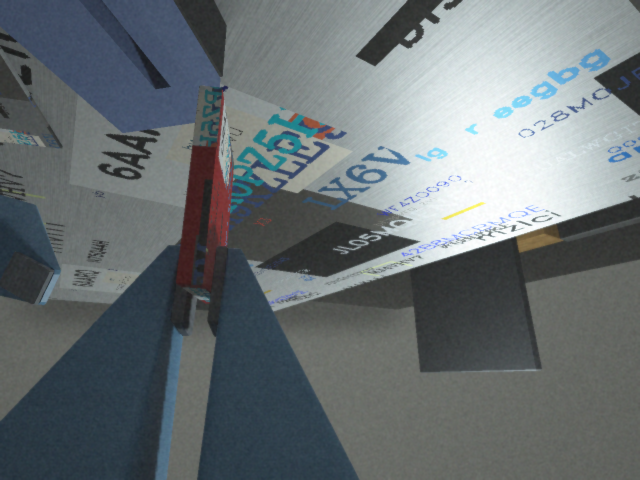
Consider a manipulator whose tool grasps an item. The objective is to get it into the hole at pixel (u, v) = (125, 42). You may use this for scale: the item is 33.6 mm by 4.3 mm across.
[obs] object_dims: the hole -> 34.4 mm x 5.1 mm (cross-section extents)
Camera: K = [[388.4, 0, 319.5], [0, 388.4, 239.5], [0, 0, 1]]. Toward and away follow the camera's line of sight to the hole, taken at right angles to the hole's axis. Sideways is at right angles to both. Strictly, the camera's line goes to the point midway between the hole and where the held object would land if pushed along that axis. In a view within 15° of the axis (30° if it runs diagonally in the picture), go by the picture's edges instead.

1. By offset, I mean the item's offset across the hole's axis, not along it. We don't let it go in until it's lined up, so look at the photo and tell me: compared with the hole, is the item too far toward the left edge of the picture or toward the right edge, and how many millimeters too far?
Toward the right edge, 23.7 mm

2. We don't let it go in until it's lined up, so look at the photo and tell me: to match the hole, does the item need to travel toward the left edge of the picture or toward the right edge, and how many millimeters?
Toward the left edge, 23.7 mm

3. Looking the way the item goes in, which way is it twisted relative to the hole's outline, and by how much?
Clockwise, 19°

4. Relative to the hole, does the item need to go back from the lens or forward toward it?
Back from the lens, 11.6 mm.

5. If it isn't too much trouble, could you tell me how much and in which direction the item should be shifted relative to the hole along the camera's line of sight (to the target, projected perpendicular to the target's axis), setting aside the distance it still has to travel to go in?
11.6 mm away from the camera

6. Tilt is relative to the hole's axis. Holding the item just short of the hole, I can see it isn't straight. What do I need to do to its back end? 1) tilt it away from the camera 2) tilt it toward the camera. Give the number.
2
